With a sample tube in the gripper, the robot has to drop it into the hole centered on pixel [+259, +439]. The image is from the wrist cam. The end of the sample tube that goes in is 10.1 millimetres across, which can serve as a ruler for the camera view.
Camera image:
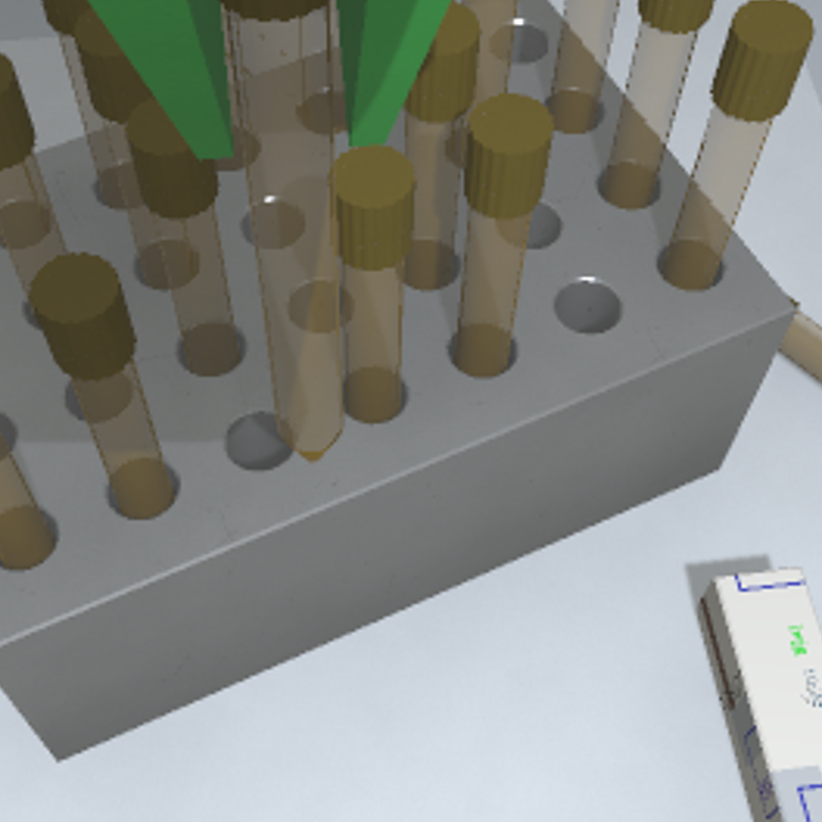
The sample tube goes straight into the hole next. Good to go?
No. Move the sample tube 9 mm to the left and 21 mm away from the viewer. Then push it straight in.
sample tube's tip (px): [312, 455]
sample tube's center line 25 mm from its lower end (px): [305, 358]
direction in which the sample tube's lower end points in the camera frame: [0.02, 0.43, 0.90]
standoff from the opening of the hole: 25 mm
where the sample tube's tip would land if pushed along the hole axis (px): [319, 531]
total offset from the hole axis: 22 mm
